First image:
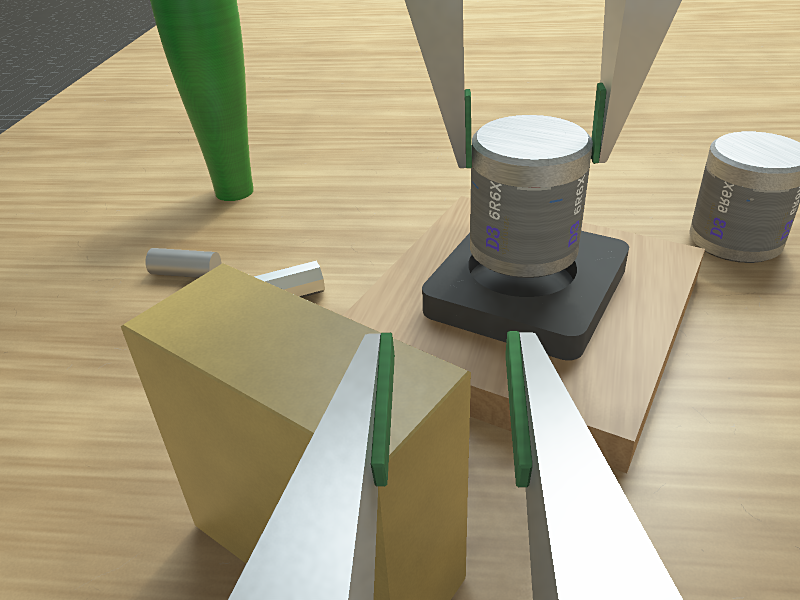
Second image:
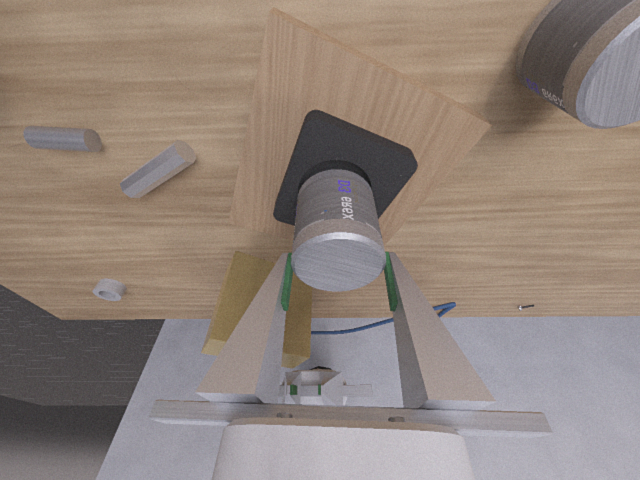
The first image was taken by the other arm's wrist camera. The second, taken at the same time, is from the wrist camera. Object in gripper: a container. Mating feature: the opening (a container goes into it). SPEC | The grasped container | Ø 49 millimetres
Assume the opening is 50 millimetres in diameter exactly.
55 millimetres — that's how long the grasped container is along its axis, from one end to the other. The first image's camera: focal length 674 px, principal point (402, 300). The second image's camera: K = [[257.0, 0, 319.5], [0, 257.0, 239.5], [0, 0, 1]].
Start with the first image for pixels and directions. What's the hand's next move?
It's lined up and straight, so slide it straight in.

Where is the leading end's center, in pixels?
(523, 250)

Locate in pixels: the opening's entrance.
(522, 265)

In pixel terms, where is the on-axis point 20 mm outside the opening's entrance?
(524, 228)

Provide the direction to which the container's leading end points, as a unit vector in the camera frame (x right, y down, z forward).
[0.04, 0.80, 0.60]

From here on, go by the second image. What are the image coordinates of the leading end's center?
(334, 200)

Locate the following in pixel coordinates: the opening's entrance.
(334, 193)

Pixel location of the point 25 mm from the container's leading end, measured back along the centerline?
(336, 226)

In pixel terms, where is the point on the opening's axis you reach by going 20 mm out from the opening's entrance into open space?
(335, 212)

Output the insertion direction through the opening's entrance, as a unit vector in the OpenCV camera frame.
[0.01, -0.74, 0.68]

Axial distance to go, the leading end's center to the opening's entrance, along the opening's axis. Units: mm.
8.1 mm

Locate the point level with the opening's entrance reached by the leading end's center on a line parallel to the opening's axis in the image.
(334, 192)

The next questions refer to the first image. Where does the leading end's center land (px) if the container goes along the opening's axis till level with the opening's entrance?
(522, 264)
